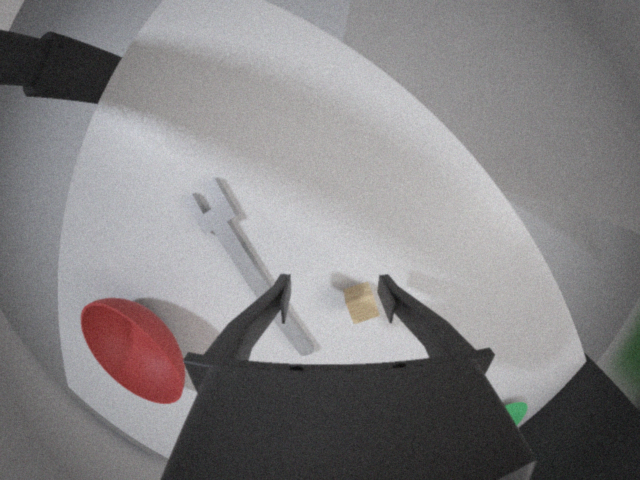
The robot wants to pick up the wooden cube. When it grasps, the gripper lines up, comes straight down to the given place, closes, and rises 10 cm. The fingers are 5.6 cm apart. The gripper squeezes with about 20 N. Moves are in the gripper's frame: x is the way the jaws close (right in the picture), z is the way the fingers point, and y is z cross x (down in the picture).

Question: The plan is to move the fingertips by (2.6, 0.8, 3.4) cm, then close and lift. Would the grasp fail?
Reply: Yes

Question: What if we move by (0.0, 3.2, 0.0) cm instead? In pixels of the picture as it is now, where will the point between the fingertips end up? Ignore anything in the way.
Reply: (333, 323)

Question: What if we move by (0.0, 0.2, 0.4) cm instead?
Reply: (334, 283)
